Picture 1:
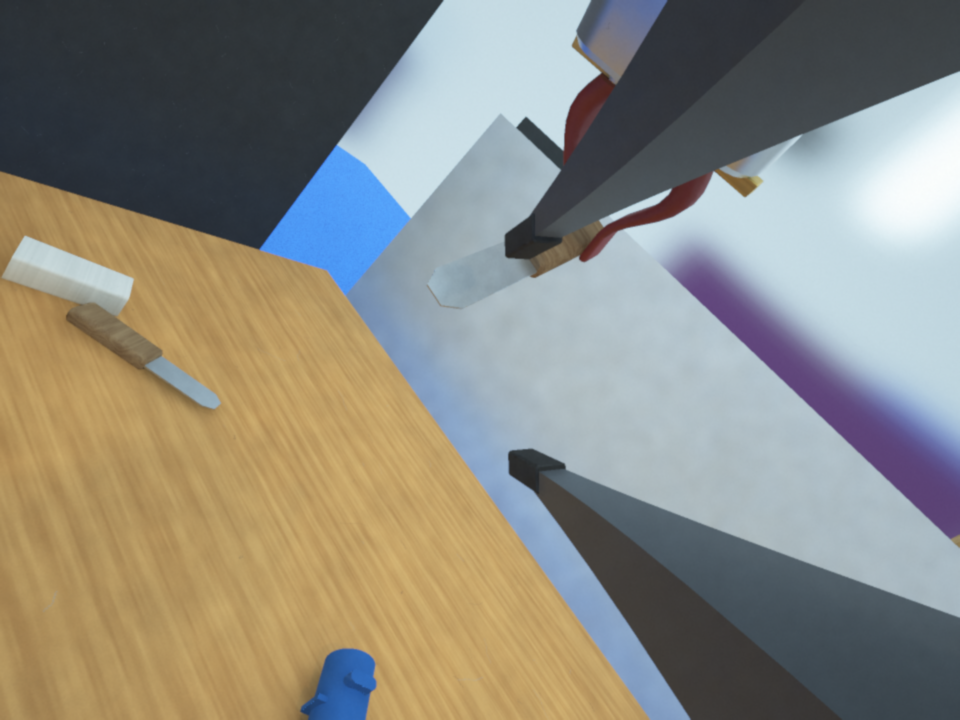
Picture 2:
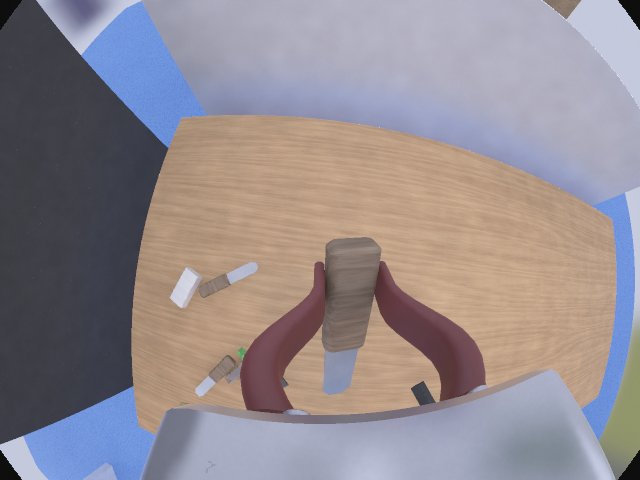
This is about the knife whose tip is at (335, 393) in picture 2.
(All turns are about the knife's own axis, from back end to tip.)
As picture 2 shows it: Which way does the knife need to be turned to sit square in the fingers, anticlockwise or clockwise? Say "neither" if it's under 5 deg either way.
clockwise
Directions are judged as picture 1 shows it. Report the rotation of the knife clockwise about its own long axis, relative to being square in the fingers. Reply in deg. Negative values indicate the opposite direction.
12
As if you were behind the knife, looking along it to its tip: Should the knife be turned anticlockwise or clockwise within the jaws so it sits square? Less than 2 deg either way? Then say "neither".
clockwise
